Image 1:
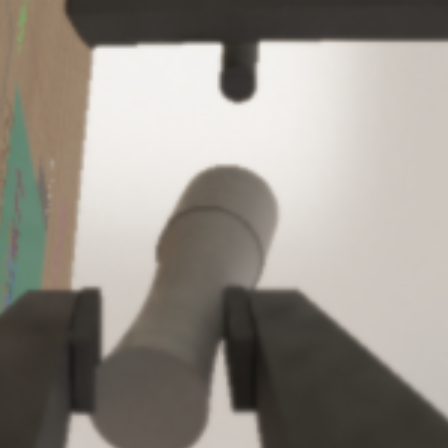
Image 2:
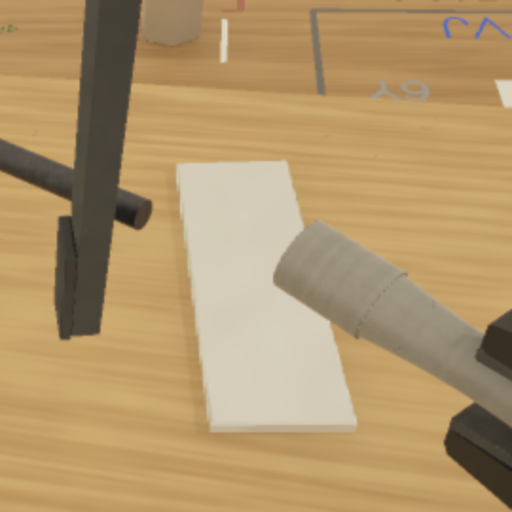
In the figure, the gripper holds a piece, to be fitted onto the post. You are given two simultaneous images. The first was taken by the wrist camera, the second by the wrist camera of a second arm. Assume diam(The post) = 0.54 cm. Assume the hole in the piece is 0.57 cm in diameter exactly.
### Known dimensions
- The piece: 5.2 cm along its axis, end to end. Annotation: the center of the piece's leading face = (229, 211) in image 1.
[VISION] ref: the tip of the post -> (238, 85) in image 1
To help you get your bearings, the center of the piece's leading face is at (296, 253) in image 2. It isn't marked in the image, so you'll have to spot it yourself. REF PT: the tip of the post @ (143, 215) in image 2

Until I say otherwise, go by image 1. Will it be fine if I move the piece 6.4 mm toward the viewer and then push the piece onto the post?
Not yet. Tilt the piece's back end 7° to the right and 7° away from the viewer, pivoting on its leading end. Then make that move, and push it straight on.
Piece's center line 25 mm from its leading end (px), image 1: (196, 288)
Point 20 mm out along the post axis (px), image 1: (235, 144)
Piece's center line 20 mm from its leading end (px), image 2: (404, 321)
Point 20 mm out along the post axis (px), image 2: (247, 259)
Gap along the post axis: 25.2 mm
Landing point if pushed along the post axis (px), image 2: (164, 199)
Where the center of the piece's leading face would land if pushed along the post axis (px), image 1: (233, 129)
